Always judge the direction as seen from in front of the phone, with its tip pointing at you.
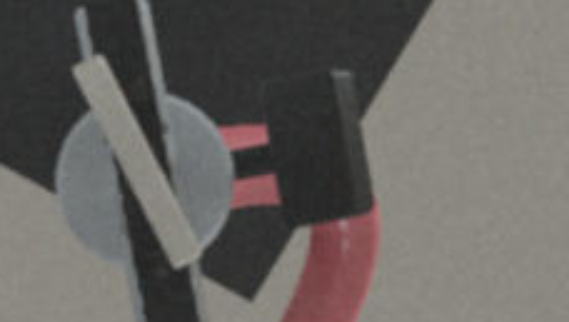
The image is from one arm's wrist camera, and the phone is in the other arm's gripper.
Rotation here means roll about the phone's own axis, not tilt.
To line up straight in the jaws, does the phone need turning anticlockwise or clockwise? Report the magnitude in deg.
Clockwise, 16.1 degrees
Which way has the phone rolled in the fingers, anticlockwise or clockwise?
Anticlockwise
